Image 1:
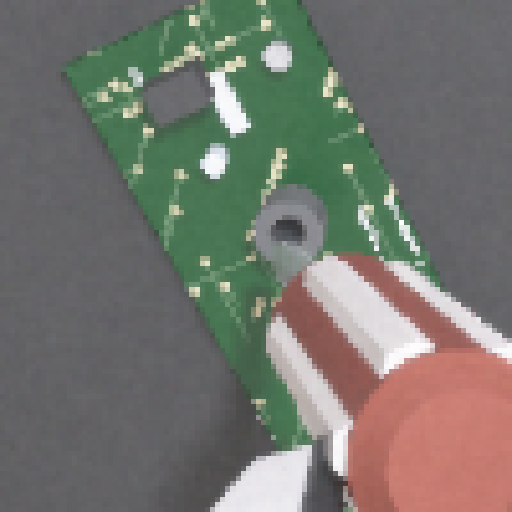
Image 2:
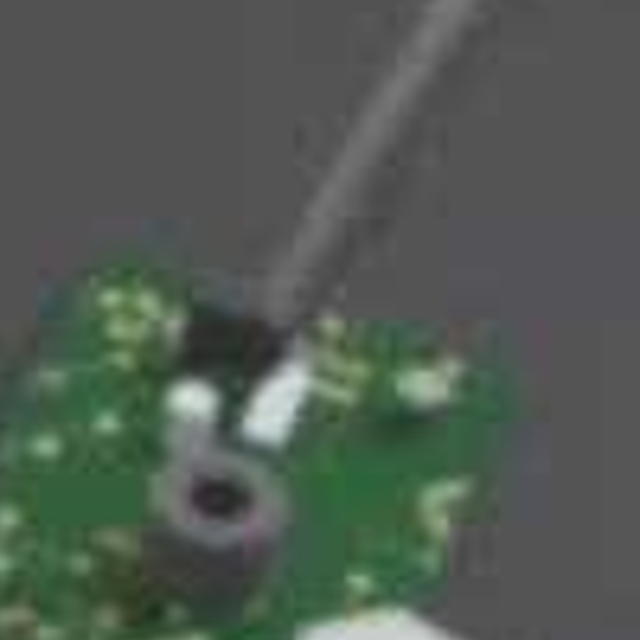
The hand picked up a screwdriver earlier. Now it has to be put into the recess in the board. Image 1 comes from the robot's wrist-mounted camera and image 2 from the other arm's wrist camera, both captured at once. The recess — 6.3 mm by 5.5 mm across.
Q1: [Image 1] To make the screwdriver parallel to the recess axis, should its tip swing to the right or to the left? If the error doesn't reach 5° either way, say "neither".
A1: right
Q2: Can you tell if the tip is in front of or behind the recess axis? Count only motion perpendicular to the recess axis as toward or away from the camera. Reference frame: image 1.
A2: in front
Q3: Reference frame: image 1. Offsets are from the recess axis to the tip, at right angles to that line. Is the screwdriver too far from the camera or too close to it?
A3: Too close to the camera, by 3 mm.
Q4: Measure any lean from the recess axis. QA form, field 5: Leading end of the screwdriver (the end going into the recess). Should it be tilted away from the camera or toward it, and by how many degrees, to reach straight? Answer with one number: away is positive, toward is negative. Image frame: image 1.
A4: -17°
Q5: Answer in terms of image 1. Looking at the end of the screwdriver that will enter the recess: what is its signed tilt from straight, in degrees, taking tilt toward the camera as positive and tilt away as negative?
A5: -17°
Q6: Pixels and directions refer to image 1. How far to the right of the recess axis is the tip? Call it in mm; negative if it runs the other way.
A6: 1
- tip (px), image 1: (286, 258)
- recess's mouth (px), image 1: (288, 234)
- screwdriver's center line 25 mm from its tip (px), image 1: (303, 278)
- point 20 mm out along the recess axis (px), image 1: (275, 278)
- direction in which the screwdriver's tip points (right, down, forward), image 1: [-0.21, -0.22, 0.95]
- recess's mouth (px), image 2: (219, 496)
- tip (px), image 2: (291, 312)
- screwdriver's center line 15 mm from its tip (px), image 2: (381, 162)
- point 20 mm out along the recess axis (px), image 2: (253, 303)
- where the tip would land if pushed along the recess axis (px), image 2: (257, 491)
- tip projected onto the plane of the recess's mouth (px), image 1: (297, 218)
